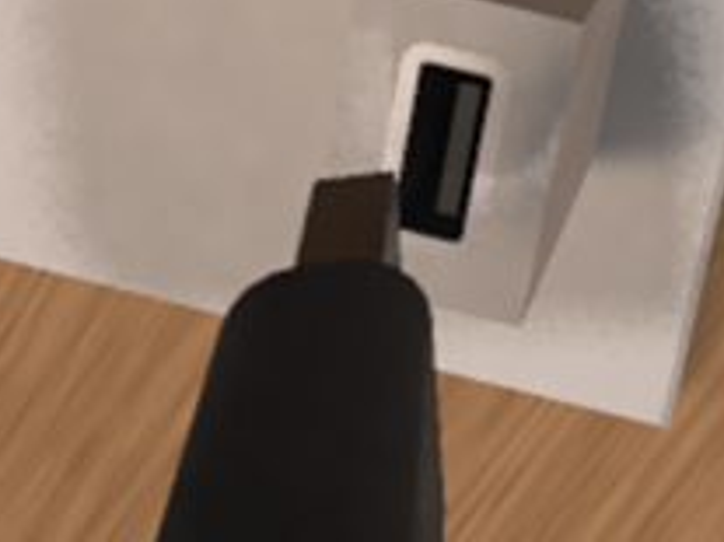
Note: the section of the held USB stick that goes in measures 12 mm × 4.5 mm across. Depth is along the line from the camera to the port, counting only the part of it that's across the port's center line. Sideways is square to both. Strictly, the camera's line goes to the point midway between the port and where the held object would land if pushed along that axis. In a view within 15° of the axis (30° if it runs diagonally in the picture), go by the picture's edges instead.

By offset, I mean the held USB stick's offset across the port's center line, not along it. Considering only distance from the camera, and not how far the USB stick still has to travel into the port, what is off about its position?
It is too far from the camera
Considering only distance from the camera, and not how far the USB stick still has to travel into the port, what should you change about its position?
Move it closer to the camera
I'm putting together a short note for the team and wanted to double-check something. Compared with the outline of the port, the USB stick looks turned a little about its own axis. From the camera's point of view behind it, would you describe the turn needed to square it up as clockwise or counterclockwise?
Clockwise
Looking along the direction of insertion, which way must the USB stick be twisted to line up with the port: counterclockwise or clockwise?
clockwise
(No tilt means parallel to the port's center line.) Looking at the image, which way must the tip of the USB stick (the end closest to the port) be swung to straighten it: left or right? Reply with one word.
right
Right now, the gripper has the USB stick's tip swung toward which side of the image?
Left
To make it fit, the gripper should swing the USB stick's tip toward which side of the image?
Right
